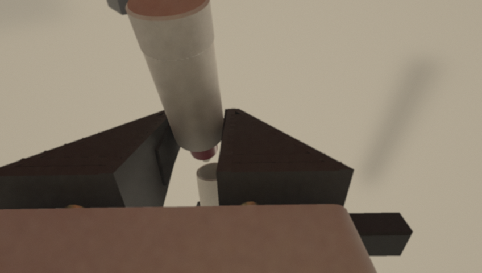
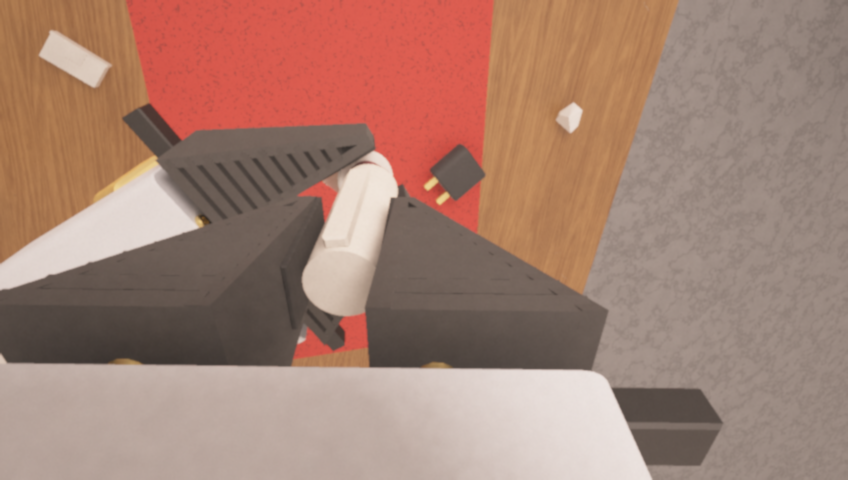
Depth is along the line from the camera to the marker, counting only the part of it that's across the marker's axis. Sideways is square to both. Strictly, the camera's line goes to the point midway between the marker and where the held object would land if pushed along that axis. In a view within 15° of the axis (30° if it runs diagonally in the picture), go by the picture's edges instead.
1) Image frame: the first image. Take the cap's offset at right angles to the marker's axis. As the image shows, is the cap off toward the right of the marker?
Yes
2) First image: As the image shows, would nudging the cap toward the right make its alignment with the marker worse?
Yes
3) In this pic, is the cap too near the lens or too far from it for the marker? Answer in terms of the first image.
Too near
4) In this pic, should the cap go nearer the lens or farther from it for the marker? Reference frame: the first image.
Farther
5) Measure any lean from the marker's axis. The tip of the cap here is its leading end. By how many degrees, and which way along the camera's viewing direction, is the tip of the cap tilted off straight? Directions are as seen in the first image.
27° away from the camera
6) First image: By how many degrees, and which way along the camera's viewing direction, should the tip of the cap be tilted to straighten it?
27° toward the camera
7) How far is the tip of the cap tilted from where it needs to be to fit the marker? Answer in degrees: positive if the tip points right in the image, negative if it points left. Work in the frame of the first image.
+6°
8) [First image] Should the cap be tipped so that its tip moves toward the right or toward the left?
Its tip should move toward the left.
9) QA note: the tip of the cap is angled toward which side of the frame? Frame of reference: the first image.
Right
